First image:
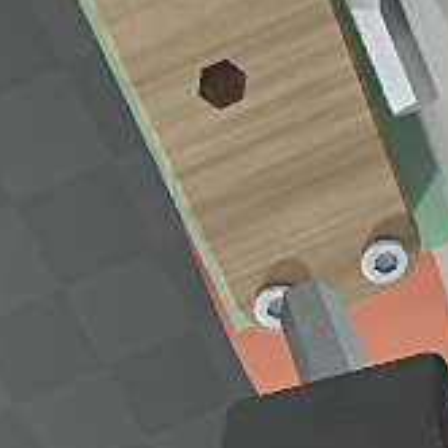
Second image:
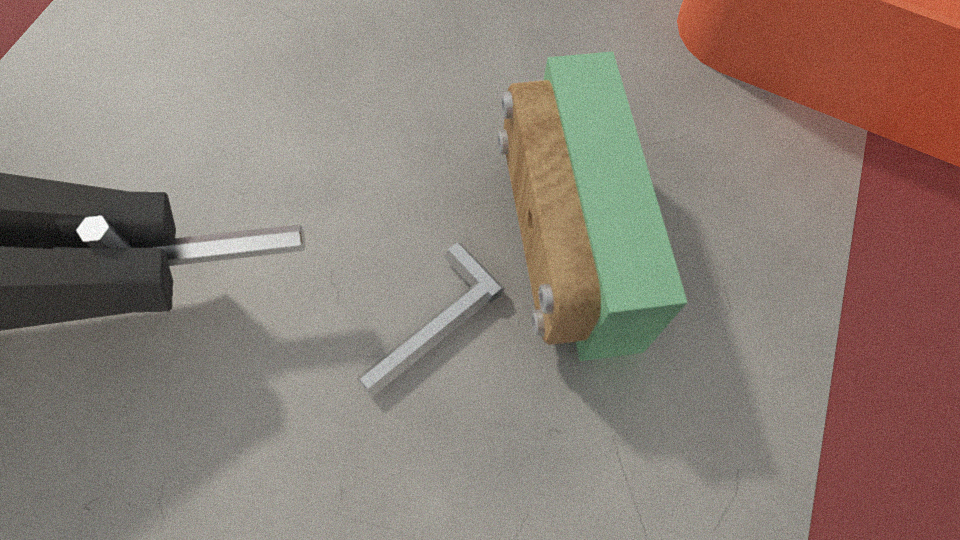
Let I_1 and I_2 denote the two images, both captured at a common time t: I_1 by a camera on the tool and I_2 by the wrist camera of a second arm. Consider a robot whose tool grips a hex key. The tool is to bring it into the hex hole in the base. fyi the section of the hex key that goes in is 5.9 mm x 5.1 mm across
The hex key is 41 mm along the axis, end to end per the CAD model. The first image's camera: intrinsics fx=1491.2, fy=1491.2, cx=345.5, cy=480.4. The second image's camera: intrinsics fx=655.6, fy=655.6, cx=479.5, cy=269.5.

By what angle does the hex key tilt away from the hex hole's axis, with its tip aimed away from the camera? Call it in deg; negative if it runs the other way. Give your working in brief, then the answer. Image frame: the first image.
If it were straight, the hex key would be seen about 30° from end-on
It's seen about 30° from end-on
Its tail end leans 30 - 30 = 0°
Answer: 0

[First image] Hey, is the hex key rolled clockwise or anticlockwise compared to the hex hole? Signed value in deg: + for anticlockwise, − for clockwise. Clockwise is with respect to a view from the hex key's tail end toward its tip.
0

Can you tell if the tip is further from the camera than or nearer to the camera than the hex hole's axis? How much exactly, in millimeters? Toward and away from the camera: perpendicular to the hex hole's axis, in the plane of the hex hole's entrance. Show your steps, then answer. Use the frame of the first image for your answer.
The first image: tip at [308, 305], hex hole at [222, 84]
The second image: tip at [303, 237], hex hole at [530, 221]
Let g be the gap along the axis, d the offset away from the first image's camera, and s the offset to the right in the first image
s ≈ 0.2 mm
In the first image it looks 20.5 mm out along the axis: 0.36 g + 0.93 d = 20.5
In the second image it looks 49.7 mm out along the axis: 0.98 g + 0.07 d + 0.16 s = 49.7
Solving: g = 50.5 mm, d = 2.5 mm
Answer: further, 2.5 mm

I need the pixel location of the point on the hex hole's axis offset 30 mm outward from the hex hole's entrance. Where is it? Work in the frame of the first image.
[262, 190]

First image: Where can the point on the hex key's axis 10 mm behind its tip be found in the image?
[329, 361]

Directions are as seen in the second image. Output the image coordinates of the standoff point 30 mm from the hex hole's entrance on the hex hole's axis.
[396, 236]

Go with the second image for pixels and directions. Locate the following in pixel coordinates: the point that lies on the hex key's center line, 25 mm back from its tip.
[186, 250]

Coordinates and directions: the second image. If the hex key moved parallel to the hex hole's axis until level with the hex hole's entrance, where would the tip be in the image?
[528, 212]

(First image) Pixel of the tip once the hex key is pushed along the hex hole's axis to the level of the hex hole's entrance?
[231, 103]
